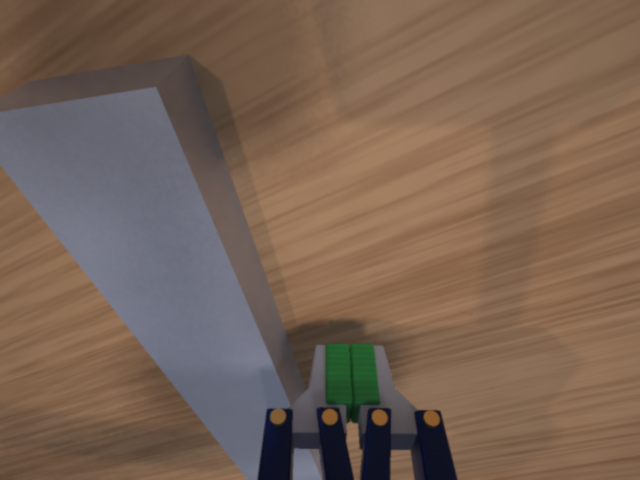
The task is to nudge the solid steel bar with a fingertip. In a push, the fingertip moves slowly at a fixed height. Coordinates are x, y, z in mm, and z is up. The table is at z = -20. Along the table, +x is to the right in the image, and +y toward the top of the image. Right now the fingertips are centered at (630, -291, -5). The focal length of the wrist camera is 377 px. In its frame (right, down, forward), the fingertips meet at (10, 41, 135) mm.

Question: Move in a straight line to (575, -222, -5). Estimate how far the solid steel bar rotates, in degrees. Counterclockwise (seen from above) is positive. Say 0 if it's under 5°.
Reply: 14
